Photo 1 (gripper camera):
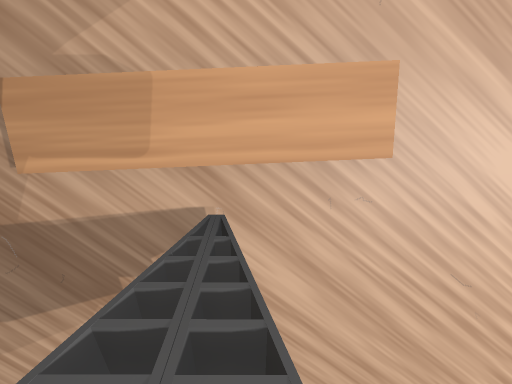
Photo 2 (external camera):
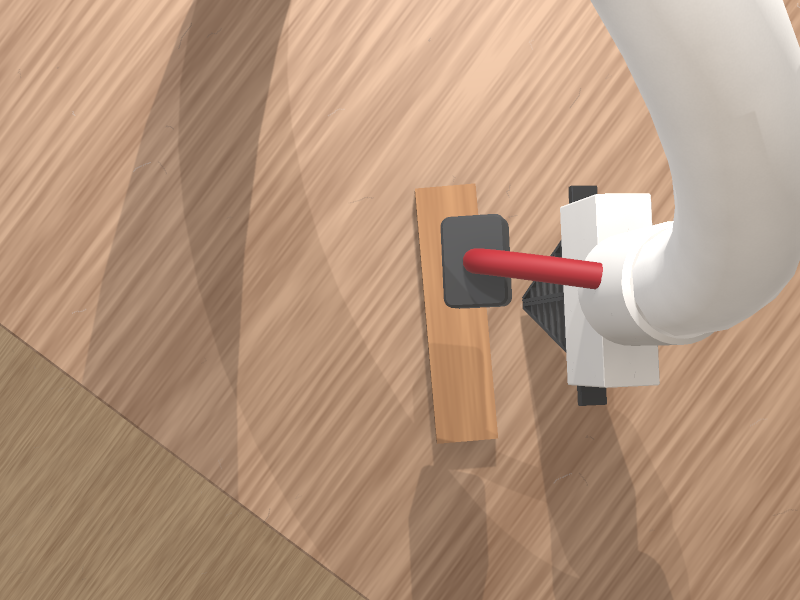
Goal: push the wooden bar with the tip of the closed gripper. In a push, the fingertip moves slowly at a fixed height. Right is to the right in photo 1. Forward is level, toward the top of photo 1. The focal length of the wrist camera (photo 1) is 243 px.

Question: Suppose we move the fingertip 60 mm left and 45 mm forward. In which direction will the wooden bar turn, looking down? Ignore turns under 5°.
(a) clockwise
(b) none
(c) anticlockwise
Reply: a
